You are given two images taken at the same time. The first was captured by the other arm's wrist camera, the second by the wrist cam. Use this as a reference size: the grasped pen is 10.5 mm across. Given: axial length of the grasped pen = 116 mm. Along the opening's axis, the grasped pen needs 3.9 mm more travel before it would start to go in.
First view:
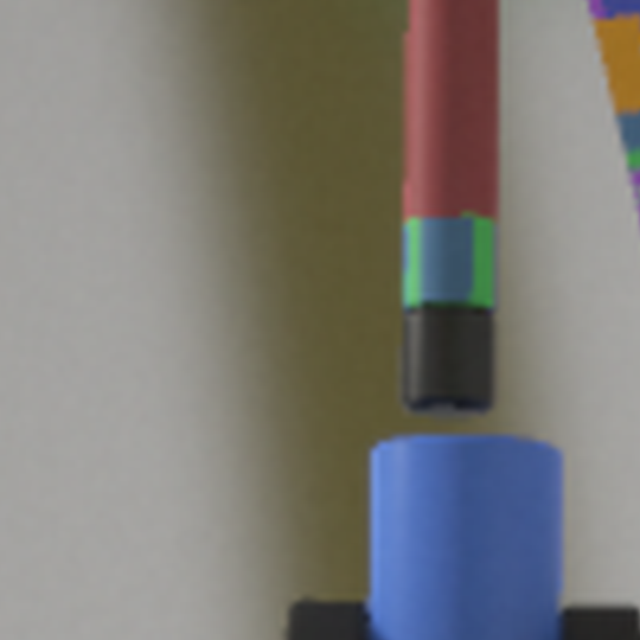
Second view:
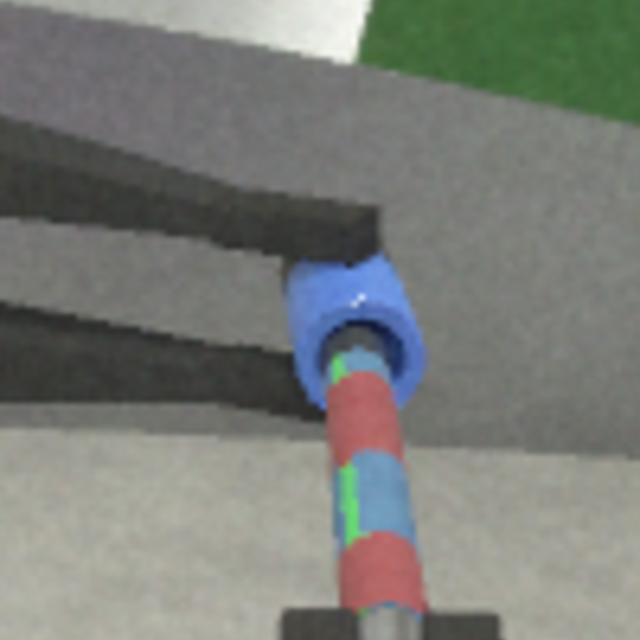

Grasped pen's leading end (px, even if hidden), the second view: [354, 356]
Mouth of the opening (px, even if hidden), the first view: [467, 450]
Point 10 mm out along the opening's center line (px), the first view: [468, 362]
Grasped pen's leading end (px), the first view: [447, 413]
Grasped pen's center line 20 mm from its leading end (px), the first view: [450, 237]
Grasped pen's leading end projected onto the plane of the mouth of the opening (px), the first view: [447, 447]
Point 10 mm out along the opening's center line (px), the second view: [367, 382]
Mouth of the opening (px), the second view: [361, 361]
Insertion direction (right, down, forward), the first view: [-0.01, 1.00, -0.04]
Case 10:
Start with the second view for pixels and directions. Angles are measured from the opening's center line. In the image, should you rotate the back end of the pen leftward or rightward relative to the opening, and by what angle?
Rightward, 3°
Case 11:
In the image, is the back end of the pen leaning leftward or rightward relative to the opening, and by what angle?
Leftward, 3°
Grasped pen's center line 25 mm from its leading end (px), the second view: [361, 412]
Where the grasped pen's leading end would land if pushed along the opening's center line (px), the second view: [352, 348]
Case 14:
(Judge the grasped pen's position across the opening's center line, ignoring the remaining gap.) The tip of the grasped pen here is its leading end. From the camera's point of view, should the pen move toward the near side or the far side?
Toward the far side.
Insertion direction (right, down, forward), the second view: [-0.11, -0.50, 0.86]
